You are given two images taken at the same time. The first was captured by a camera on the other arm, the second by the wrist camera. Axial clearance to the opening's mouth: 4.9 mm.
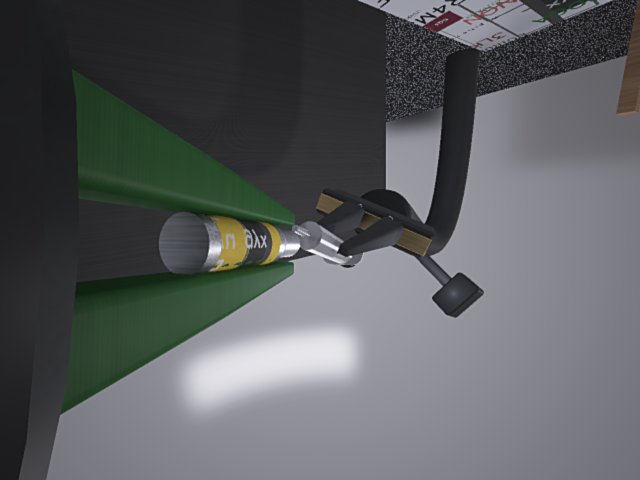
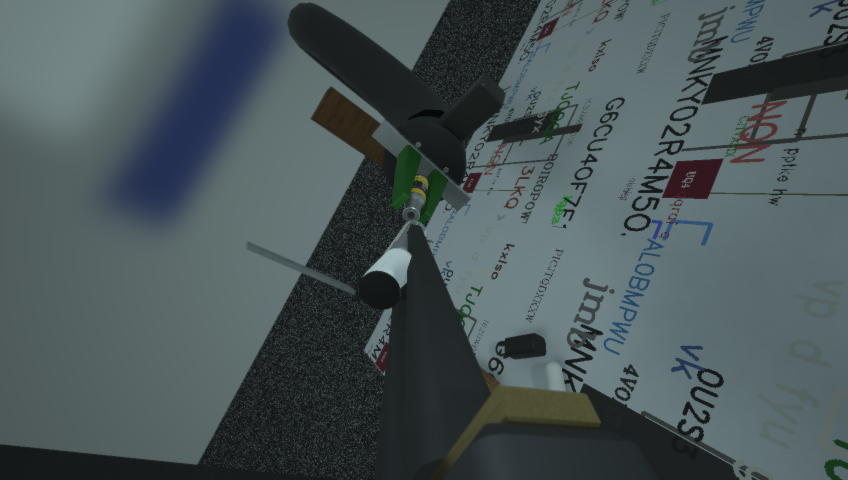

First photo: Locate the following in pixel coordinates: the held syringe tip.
(294, 228)

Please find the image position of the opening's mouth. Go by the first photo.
(287, 243)

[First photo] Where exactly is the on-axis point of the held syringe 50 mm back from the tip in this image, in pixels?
(331, 247)

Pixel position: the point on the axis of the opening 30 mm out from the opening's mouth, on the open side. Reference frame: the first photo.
(310, 243)

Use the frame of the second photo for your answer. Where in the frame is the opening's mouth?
(411, 215)

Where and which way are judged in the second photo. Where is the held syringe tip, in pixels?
(419, 223)

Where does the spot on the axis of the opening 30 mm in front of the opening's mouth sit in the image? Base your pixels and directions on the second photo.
(405, 238)

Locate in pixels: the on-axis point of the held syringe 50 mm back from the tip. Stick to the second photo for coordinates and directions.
(401, 253)

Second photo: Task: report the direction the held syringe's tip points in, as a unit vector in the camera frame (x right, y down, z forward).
[0.18, -0.36, 0.91]

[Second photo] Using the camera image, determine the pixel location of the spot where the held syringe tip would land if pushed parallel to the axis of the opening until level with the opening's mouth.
(419, 220)

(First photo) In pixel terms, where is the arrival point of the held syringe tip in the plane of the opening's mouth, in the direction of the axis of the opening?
(290, 227)

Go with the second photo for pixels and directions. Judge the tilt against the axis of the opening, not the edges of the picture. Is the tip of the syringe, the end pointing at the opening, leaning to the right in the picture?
Yes

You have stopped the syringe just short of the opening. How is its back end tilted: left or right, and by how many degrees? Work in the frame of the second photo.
Left, 7°

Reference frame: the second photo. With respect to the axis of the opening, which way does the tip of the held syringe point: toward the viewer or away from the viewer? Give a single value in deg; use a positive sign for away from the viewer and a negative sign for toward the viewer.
9

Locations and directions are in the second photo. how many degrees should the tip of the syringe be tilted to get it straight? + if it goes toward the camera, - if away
+9°

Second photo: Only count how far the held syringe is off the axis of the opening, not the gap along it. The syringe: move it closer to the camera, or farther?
Closer

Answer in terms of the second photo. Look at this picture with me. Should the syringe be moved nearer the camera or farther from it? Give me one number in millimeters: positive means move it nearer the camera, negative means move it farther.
+2.3 mm
